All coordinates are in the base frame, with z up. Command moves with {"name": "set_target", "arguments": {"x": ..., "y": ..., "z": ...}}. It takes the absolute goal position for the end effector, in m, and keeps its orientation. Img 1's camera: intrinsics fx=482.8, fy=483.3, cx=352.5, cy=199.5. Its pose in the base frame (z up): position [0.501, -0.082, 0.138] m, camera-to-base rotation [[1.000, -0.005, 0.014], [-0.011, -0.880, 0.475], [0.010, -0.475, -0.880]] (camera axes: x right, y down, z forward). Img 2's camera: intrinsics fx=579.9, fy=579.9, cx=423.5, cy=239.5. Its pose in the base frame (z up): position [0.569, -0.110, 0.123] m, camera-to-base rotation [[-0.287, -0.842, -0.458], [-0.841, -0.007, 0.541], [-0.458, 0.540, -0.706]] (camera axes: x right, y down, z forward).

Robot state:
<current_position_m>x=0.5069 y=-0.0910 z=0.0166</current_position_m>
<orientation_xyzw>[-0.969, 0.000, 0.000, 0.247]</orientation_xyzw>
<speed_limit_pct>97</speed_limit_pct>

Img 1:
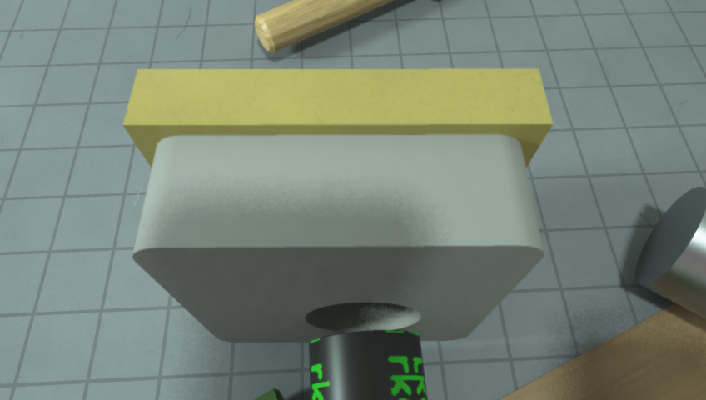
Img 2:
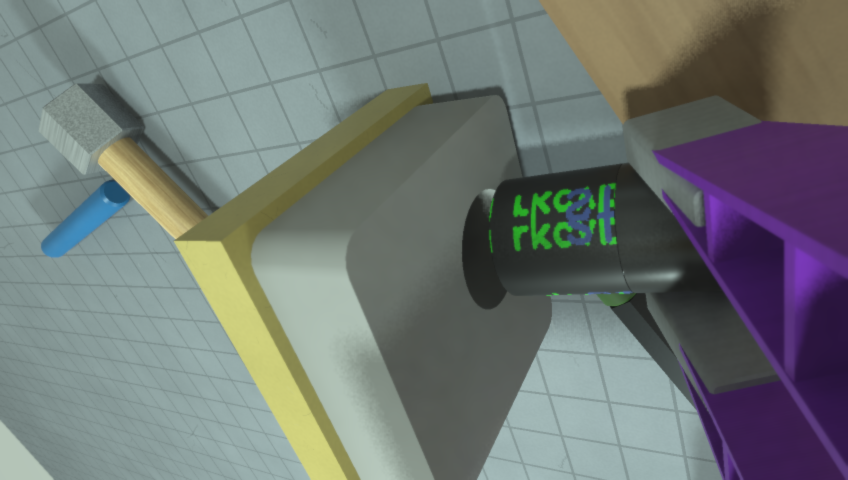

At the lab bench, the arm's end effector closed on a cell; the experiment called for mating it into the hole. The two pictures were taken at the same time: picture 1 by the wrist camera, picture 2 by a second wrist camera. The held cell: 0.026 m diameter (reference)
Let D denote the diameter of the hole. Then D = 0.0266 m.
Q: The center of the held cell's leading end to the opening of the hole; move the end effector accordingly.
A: {"name": "set_target", "arguments": {"x": 0.5066, "y": -0.0873, "z": 0.0209}}
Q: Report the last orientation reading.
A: [-0.969, 0.000, 0.000, 0.247]
